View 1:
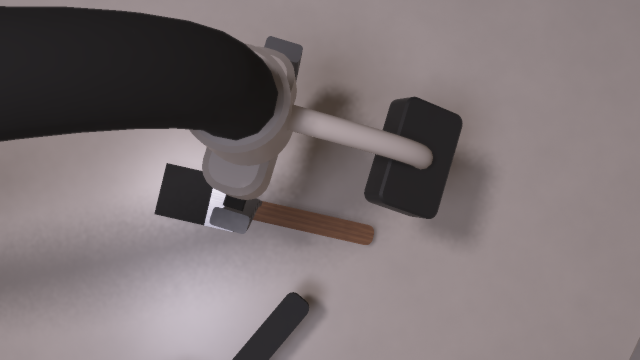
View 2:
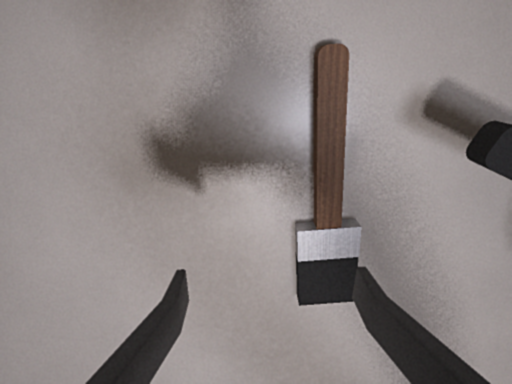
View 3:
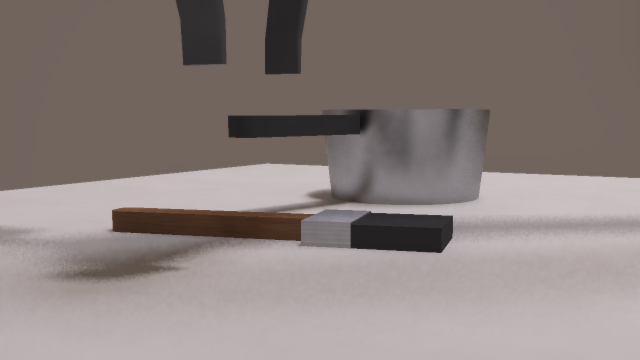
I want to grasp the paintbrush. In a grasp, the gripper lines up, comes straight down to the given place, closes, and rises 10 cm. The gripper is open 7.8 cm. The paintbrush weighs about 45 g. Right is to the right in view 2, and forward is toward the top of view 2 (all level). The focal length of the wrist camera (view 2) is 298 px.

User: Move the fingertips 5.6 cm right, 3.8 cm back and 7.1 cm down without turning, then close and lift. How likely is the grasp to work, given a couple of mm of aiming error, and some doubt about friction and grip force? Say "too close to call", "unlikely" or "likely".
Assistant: unlikely

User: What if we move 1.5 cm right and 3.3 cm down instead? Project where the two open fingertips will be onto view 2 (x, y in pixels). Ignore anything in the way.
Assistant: (224, 245) and (361, 243)

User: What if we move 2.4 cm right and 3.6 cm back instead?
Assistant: (240, 340) and (390, 337)

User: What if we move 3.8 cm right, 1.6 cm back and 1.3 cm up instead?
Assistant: (270, 332) and (441, 329)

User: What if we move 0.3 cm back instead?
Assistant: (188, 290) and (353, 287)
